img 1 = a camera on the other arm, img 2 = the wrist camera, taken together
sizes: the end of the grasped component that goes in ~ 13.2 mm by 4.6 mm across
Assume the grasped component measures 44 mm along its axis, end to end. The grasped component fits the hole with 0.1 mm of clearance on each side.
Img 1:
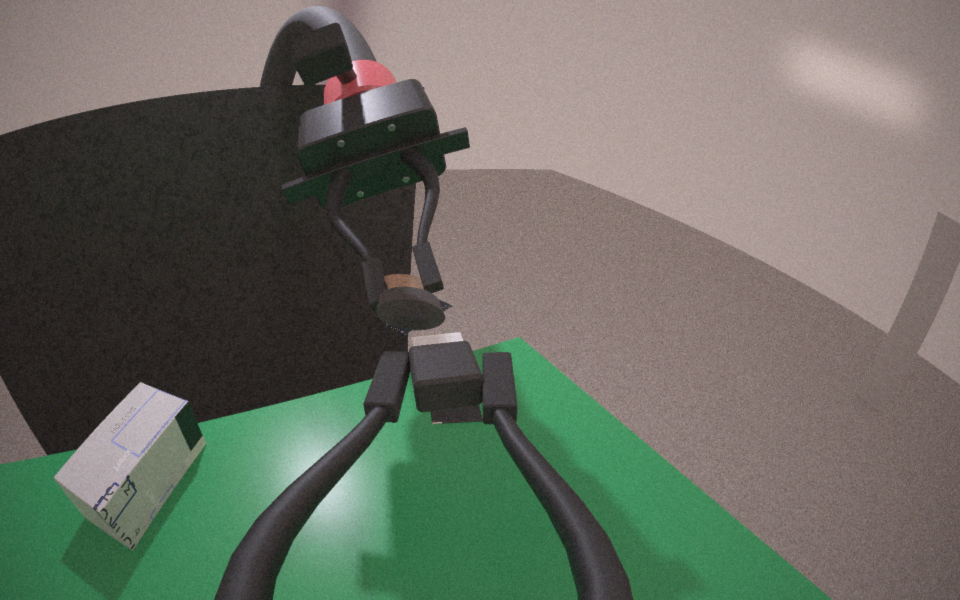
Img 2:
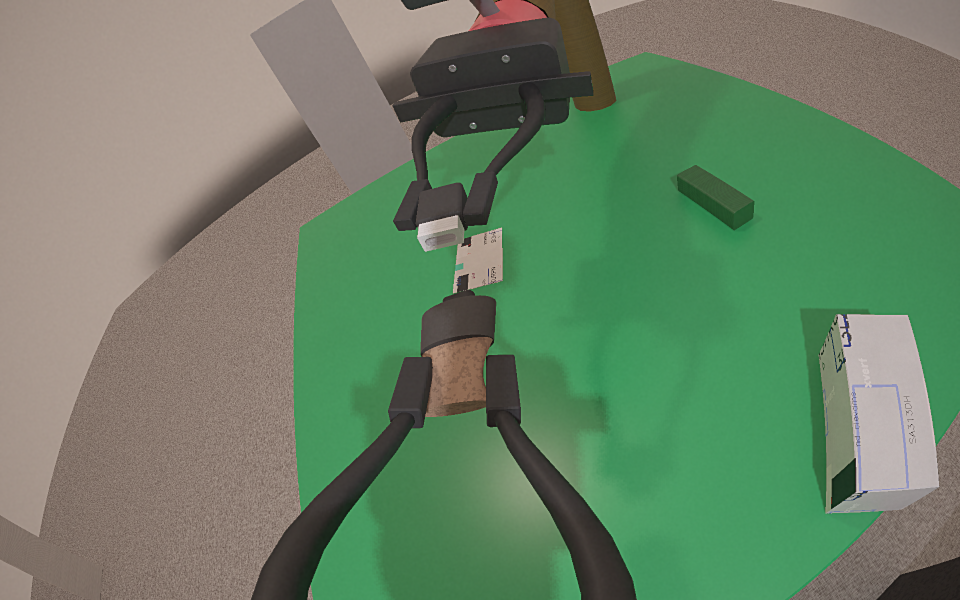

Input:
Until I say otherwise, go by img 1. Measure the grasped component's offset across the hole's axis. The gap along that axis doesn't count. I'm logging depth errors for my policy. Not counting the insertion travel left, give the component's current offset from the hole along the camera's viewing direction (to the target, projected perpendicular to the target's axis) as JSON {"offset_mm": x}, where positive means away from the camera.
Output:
{"offset_mm": 3.1}
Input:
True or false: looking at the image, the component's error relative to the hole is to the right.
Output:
False
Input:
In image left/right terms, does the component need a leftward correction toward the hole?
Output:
No
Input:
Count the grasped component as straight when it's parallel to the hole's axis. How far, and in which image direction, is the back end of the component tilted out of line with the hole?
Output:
2° to the right
